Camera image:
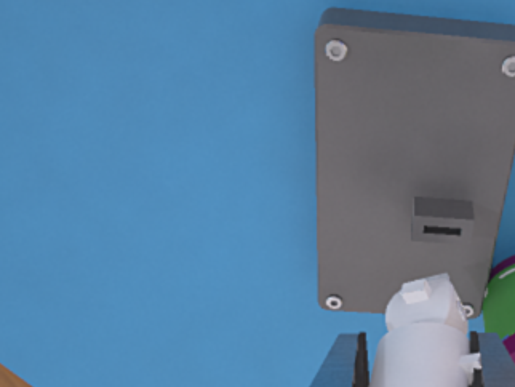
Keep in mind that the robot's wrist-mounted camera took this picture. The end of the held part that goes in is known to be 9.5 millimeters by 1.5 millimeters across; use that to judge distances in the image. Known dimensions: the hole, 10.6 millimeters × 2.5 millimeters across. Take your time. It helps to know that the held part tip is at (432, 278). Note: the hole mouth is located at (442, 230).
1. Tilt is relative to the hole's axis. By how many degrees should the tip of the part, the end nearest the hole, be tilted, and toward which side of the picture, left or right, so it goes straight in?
7° to the left
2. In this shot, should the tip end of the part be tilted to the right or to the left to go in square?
It should be tilted to the left.
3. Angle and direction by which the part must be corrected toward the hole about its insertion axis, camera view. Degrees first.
28° clockwise
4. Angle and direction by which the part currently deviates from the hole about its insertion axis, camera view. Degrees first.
28° counterclockwise
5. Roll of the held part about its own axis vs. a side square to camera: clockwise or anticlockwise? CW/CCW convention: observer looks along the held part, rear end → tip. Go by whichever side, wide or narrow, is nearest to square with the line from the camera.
anticlockwise
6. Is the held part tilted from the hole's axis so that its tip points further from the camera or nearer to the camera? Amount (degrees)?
nearer, 1°
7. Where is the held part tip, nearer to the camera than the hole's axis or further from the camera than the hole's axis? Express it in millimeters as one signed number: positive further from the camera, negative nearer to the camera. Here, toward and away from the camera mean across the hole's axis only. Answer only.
+10.8
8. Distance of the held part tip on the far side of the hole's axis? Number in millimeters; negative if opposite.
+10.8
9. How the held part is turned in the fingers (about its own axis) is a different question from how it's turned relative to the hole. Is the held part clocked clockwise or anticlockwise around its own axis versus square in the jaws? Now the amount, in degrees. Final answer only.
anticlockwise, 23°
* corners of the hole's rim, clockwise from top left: (424, 225), (462, 228), (461, 235), (423, 233)
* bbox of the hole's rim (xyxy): [423, 225, 462, 235]
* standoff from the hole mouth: 7.4 mm
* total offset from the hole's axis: 11.3 mm
